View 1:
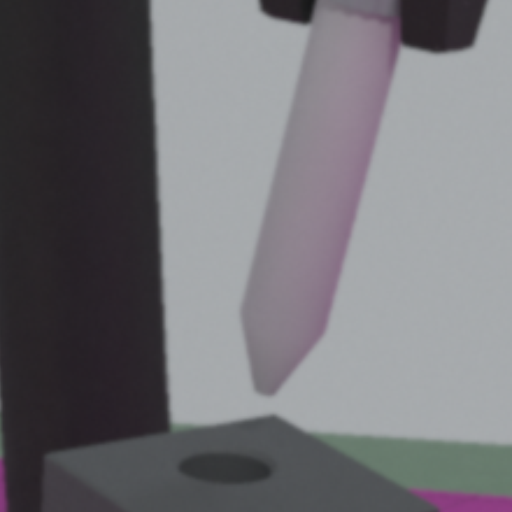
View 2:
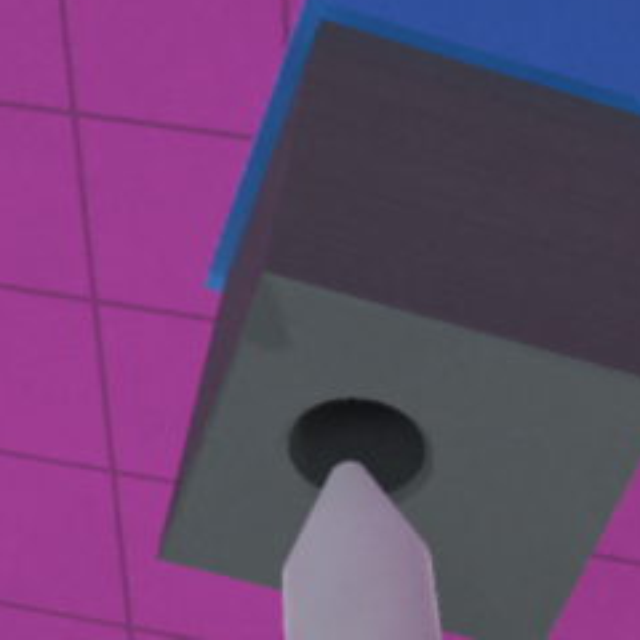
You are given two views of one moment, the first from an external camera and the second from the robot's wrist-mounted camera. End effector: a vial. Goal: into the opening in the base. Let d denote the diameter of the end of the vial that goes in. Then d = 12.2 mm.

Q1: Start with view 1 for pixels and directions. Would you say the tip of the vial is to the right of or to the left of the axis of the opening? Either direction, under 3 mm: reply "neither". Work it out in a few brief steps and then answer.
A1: Tip at [264, 391], opening at [225, 463]
Gap along the axis ≈ 9.0 mm
Pushed straight in, it lands at [260, 451]
Its miss has a component of 33.8 px to the right
Scale that way ≈ 7.21 px/mm
Offset = 33.8 / 7.21 = 4.7 mm
Final answer: Right

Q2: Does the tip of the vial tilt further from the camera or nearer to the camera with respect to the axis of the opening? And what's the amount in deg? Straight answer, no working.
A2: Further, 5°

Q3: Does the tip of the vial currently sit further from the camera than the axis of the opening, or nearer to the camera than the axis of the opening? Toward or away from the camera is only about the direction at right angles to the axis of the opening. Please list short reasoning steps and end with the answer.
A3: View 1: tip at [264, 391], opening at [225, 463]
View 2: tip at [348, 474], opening at [355, 455]
Let g be the gap along the axis, d the offset away from view 1's camera, and s the offset to the right in view 1
s ≈ 4.7 mm
In view 1 it looks 10.4 mm out along the axis: 0.93 g + 0.37 d = 10.4
In view 2 it looks 1.6 mm out along the axis: 0.73 g - 0.5 d - 0.48 s = 1.6
Solving: g = 9.0 mm, d = 5.4 mm
Final answer: Further

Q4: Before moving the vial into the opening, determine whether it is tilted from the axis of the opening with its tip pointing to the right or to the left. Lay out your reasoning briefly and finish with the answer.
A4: Tip at [264, 391]
50 mm back along its center line: [351, 55]
If it were straight, that would be at [289, 38]
The difference has a component of 61.8 px to the right
At about 7.56 px/mm, that's 61.8 / 7.56 = 8.2 mm
Its tail end leans asin(8.2 / 50) = 9° that way, so its tip points to the left
Final answer: Left

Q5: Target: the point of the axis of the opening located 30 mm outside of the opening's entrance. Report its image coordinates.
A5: [239, 256]

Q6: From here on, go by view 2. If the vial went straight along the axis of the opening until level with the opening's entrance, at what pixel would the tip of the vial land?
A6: [359, 399]
